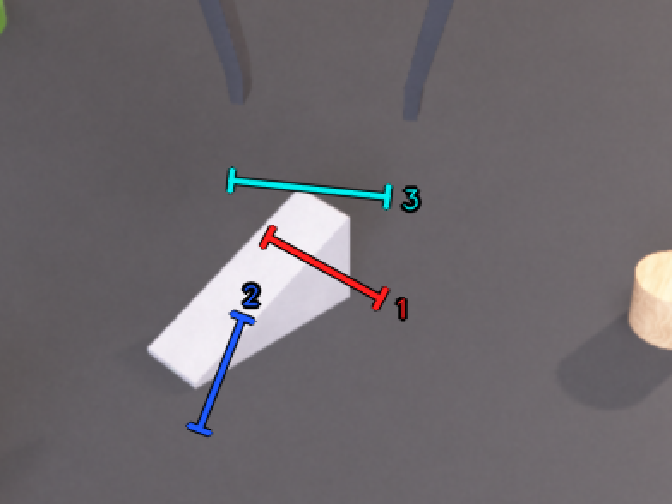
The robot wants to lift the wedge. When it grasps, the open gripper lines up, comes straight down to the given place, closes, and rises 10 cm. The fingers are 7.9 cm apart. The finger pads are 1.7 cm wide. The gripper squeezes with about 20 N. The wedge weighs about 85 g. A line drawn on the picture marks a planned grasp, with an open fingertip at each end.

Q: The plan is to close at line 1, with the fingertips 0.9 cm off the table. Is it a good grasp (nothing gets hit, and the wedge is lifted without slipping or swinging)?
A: Yes.
